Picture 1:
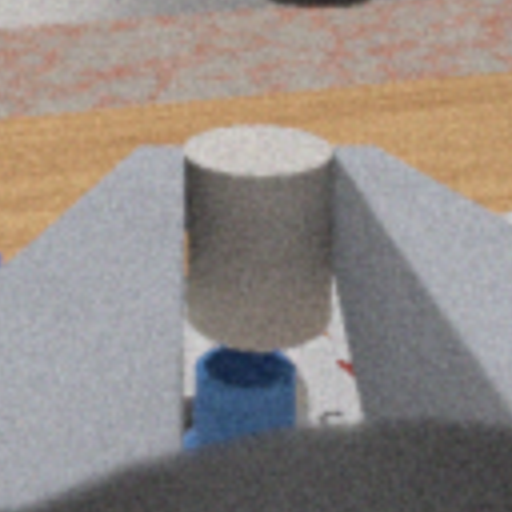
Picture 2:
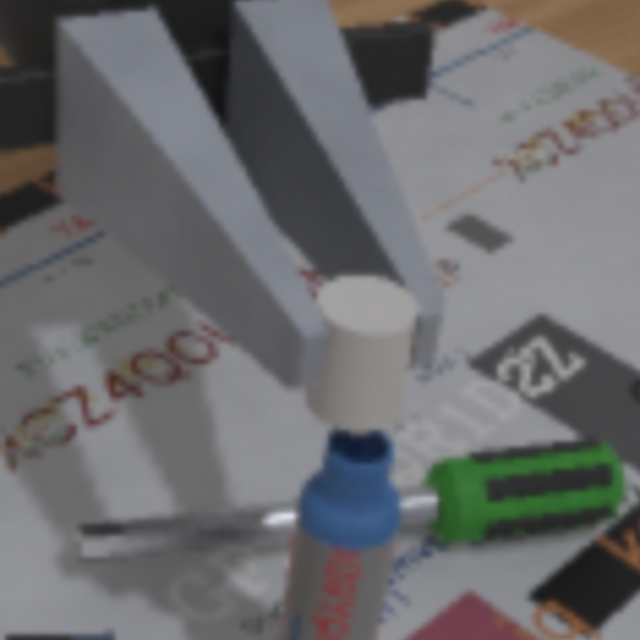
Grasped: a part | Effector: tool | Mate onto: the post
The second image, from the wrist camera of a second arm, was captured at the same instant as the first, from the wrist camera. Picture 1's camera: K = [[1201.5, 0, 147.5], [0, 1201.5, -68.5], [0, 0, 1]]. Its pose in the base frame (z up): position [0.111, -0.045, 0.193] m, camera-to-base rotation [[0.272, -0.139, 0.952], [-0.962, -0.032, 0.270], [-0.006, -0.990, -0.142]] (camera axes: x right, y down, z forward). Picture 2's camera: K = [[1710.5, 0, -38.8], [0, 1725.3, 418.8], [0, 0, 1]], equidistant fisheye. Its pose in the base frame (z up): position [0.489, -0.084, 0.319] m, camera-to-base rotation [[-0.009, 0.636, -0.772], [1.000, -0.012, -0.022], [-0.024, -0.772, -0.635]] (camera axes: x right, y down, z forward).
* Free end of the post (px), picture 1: [245, 365]
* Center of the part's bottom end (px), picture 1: [258, 316]
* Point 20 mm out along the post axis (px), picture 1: [246, 215]
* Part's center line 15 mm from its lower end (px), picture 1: [257, 201]
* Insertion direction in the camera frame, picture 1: [0.01, 0.99, 0.14]
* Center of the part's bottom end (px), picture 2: [352, 402]
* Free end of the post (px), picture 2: [360, 444]
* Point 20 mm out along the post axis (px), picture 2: [374, 358]
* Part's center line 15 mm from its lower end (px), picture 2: [362, 334]
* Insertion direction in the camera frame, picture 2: [0.02, 0.77, 0.64]
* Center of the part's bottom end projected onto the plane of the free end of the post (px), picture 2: [347, 436]
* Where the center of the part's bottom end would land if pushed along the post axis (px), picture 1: [257, 377]
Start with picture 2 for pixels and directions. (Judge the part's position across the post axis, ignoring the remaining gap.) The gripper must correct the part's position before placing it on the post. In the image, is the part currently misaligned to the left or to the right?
To the left
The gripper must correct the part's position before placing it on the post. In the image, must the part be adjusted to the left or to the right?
To the right
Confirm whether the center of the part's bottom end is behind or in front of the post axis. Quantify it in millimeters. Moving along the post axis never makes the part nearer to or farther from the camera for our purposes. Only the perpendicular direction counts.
2 mm behind
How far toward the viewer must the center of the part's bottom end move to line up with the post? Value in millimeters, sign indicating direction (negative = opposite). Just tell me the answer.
2
